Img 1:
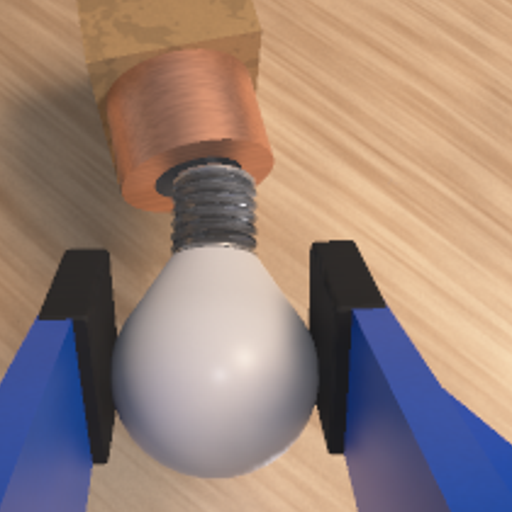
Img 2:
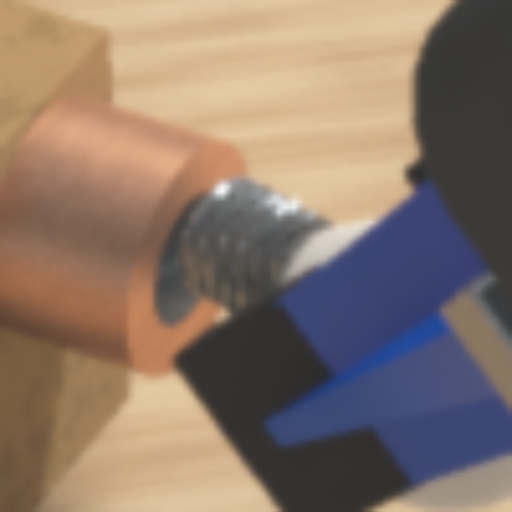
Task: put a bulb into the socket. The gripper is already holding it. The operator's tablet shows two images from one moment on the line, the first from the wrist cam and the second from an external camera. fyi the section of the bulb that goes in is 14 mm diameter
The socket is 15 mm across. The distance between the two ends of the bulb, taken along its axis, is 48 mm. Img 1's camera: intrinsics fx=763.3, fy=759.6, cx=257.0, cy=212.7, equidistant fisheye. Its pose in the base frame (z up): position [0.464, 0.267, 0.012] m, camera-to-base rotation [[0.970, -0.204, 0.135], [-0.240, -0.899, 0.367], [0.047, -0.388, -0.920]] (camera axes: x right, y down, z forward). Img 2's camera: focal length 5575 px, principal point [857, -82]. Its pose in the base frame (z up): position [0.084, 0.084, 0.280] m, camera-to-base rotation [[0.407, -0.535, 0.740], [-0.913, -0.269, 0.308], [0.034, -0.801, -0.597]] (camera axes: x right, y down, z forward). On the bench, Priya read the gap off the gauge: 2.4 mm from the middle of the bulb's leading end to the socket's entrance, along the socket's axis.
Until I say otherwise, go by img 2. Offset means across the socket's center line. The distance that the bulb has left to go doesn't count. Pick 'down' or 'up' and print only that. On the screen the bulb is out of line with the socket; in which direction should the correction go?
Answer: down
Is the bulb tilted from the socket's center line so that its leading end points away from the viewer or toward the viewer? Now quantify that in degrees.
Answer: 9° away
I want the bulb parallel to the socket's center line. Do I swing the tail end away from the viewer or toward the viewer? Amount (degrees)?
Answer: 9° away
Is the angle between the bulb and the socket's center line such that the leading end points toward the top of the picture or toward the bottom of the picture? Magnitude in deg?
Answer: 9° up
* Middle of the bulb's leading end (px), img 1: [214, 181]
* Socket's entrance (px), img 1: [198, 178]
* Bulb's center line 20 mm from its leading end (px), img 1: [214, 298]
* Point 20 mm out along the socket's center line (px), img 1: [225, 289]
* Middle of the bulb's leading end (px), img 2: [218, 233]
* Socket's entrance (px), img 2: [189, 259]
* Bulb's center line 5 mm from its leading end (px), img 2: [253, 252]
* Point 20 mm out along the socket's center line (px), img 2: [356, 314]
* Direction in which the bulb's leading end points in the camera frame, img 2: [-0.80, -0.38, 0.46]
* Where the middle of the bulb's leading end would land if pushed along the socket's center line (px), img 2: [198, 226]
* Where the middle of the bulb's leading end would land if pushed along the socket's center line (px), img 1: [211, 168]
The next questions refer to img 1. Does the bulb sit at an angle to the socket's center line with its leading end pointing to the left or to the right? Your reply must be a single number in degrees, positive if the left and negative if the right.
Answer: -13
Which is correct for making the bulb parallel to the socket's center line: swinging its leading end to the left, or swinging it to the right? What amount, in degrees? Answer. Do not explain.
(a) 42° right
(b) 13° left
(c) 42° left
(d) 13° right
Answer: b
